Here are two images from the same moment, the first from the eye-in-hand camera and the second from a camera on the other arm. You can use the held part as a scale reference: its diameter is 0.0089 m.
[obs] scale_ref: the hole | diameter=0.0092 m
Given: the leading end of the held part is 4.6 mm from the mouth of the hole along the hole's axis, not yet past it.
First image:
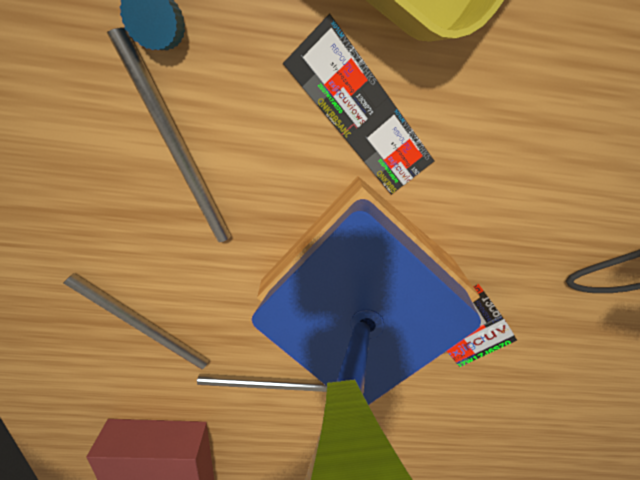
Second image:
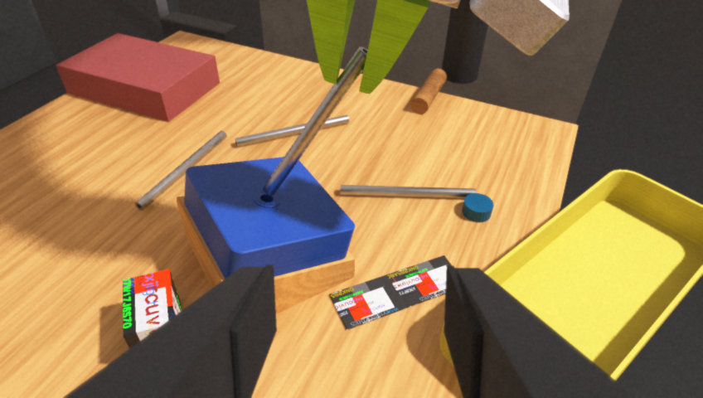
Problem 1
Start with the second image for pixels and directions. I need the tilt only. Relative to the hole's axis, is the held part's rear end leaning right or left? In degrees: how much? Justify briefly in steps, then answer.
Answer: Tip at x=268, y=190
50 mm back along its center line: x=305, y=138
If it were straight, that would be at x=279, y=125
The difference has a component of 27.4 px right
At about 1.62 px/mm, that's 27.4 / 1.62 = 16.9 mm
Its rear end leans asin(16.9 / 50) = 20° that way, so its tip points left
So: 20 degrees right
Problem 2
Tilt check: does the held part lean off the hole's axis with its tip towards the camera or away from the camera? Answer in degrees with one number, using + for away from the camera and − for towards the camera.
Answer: 6
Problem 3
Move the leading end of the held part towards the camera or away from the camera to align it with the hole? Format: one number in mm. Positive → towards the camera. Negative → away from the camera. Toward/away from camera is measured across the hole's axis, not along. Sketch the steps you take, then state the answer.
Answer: The second image: tip at x=268, y=190, hole at x=266, y=198
The first image: tip at x=361, y=330, hole at x=367, y=325
Let g be the gap along the axis, d the offset away from the second image's camera, and s the offset to the right in the second image
s ≈ 0.4 mm
In the second image it looks 5.3 mm out along the axis: 0.82 g + 0.57 d = 5.3
In the first image it looks -2.7 mm across the axis (right is positive): -0.95 d - 0.33 s = -2.7
Solving: g = 4.6 mm, d = 2.7 mm
So: 2.7
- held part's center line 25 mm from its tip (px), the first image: x=358, y=345
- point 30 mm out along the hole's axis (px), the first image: x=364, y=363
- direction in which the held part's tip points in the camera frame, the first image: [0.17, 0.01, 0.99]
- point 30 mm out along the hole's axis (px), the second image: x=273, y=160
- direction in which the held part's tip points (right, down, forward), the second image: [-0.55, 0.65, 0.53]
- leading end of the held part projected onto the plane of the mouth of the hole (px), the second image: x=267, y=196
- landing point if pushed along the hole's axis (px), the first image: x=362, y=325
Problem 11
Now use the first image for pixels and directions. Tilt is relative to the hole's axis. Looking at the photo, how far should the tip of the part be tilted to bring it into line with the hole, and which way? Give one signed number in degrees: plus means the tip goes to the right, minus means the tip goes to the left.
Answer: -2°
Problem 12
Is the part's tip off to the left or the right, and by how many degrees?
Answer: The right, 2°
